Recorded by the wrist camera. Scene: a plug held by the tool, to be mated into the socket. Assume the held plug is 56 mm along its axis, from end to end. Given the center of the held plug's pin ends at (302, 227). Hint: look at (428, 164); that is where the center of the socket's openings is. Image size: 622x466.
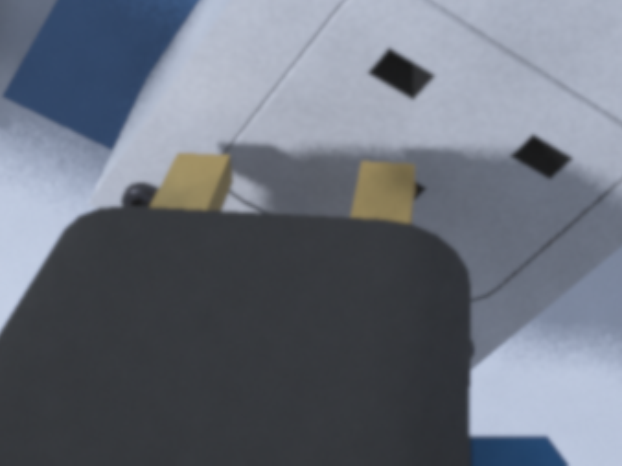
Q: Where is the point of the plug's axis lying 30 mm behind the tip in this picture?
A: (241, 457)
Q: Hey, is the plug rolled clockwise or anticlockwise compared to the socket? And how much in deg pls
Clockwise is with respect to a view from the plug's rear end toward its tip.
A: Anticlockwise, 36°
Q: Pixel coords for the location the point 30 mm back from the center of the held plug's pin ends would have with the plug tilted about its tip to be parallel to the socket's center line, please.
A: (267, 465)
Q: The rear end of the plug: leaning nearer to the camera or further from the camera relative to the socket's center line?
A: Nearer
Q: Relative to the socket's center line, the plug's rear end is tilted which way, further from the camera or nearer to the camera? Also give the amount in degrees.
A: Nearer, 2°
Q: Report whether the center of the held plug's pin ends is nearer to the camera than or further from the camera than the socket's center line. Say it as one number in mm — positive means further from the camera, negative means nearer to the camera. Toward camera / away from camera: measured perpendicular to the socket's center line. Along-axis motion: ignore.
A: 6.4
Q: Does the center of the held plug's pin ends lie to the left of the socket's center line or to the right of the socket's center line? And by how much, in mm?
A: Left, 15.4 mm
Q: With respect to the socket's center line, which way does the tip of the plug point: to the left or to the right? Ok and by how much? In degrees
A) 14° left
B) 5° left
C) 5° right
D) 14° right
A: C
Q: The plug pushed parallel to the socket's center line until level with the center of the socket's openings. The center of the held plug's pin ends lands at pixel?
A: (307, 195)
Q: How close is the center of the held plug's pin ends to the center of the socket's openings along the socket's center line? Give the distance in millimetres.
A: 5.8 mm
